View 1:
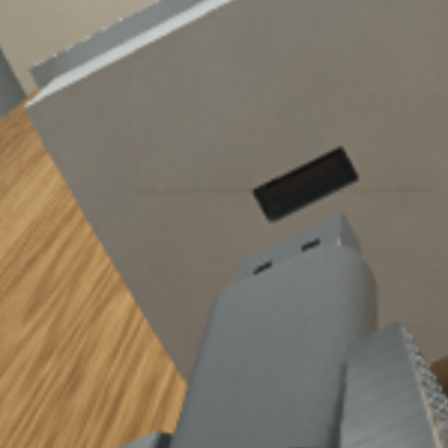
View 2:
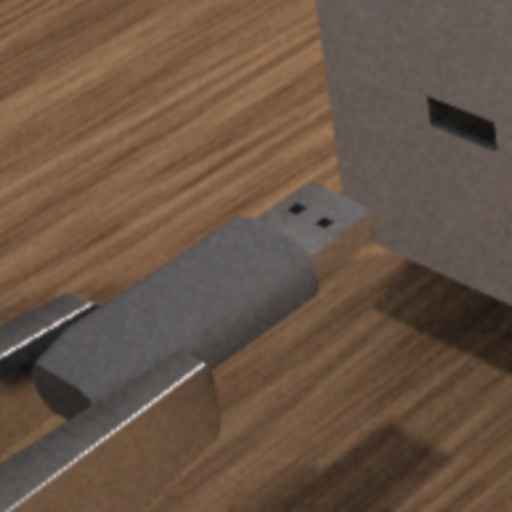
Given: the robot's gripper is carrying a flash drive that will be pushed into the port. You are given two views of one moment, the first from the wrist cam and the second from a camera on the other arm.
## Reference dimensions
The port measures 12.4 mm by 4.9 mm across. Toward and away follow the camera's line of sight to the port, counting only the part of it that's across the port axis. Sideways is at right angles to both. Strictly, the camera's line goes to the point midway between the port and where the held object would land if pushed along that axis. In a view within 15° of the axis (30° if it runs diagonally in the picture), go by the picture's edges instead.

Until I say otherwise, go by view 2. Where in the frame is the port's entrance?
(462,124)
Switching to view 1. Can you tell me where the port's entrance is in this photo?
(305,185)
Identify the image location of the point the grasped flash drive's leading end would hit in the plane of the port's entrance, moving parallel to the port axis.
(306,186)
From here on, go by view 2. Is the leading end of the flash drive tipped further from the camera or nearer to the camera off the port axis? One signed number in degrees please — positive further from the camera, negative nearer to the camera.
-2.9
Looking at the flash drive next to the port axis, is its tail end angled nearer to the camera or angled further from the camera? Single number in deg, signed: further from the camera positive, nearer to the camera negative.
+2.9
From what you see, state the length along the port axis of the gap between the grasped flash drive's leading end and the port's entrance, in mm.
23.3 mm
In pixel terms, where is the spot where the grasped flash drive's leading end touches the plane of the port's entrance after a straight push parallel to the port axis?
(462,125)
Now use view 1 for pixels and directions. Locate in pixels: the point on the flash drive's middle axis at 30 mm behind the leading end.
(279,397)
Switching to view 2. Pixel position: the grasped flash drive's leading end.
(345,208)
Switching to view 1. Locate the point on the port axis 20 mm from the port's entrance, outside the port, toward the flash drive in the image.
(301,241)
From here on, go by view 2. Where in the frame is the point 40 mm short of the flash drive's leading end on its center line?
(102,375)
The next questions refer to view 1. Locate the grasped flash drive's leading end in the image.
(301,253)
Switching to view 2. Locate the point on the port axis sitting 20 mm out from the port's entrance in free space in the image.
(362,194)
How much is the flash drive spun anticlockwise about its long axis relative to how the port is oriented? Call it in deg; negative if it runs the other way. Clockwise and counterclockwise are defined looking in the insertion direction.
+0.8
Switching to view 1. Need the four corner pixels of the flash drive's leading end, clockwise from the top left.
(239,259), (342,210), (363,246), (260,294)
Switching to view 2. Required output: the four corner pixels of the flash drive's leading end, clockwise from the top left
(311,179), (374,209), (379,237), (316,206)
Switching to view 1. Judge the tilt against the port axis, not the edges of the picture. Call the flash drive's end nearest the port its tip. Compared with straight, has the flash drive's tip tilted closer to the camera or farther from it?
Closer to the camera.
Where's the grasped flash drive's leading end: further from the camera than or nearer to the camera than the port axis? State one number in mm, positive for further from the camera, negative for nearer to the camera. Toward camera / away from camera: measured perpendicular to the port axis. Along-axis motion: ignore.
+0.2
